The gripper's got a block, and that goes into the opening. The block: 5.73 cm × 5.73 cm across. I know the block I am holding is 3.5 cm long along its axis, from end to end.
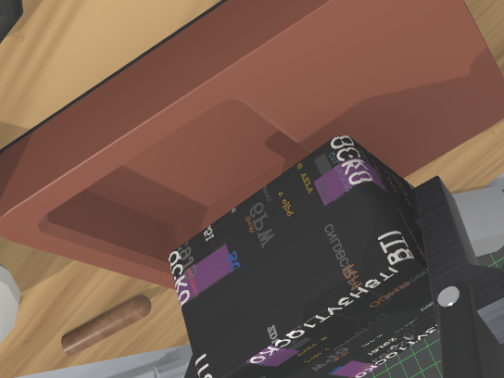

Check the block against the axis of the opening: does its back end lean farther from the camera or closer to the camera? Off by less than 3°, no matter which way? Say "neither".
neither
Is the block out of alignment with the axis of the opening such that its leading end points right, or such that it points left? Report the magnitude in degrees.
left, 3°
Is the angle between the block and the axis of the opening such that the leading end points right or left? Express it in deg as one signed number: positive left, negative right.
3
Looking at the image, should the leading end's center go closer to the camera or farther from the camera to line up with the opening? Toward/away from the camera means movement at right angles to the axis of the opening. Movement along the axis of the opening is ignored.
closer
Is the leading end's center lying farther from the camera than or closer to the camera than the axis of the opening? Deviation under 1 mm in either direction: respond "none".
farther
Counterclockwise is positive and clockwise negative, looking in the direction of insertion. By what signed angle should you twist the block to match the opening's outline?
-2°
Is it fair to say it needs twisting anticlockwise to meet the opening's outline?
No
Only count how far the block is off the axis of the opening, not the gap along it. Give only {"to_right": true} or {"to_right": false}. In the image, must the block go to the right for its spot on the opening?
{"to_right": false}
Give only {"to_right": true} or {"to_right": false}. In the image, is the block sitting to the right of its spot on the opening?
{"to_right": true}
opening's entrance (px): [206, 200]
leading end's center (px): [307, 224]
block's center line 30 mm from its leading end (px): [349, 324]
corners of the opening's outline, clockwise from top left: [38, 225], [233, 100], [341, 180], [186, 274]
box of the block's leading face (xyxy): [161, 130, 426, 294]
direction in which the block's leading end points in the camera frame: [-0.38, -0.69, 0.62]
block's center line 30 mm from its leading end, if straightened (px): [344, 327]
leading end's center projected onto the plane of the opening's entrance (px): [296, 193]
